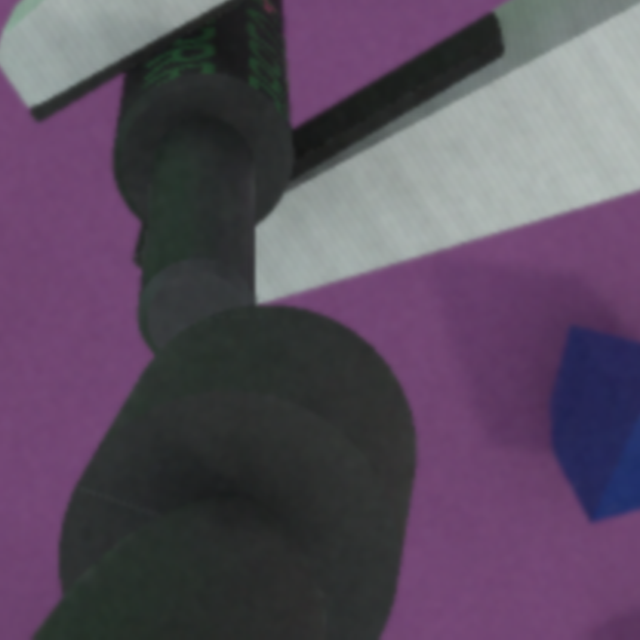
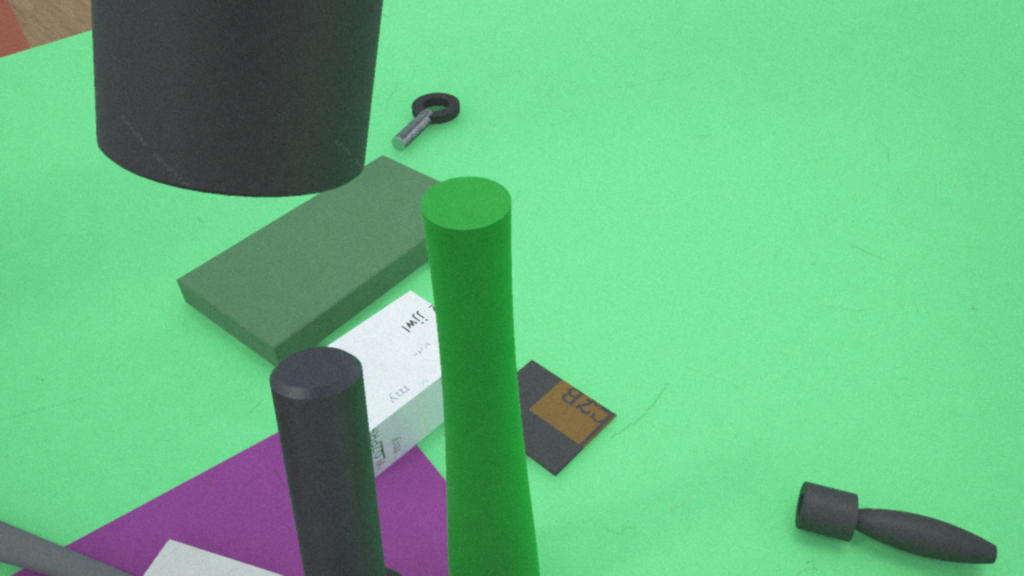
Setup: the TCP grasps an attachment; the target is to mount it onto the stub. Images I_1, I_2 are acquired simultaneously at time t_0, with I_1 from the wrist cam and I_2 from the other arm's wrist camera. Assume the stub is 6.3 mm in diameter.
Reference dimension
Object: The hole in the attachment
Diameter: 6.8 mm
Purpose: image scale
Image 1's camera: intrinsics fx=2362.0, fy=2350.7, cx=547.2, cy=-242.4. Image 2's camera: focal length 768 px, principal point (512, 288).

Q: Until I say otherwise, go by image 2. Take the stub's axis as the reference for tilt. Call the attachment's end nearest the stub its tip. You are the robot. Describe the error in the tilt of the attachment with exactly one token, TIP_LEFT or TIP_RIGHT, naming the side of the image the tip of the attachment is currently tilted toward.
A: TIP_LEFT
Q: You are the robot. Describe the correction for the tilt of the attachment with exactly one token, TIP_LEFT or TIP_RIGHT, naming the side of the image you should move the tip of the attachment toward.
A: TIP_RIGHT
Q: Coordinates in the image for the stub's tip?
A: (315, 366)
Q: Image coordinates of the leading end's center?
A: (238, 152)
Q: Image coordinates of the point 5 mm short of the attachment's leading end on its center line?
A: (241, 62)
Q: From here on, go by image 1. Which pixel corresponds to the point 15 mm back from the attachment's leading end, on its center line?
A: (226, 566)
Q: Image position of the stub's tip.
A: (196, 318)
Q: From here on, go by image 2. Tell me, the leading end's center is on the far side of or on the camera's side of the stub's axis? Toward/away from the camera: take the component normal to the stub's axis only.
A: Camera's side
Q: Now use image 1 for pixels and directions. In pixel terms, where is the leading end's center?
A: (268, 449)
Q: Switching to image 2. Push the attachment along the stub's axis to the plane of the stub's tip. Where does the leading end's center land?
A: (280, 393)
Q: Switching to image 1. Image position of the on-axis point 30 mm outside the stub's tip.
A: (185, 617)
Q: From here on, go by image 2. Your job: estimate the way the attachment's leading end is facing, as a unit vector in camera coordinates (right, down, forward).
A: [-0.19, 0.88, 0.43]
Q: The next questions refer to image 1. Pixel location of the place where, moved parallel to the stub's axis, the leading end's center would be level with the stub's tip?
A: (264, 309)
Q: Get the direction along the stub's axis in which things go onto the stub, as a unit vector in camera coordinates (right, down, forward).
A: [-0.13, -0.18, 0.98]
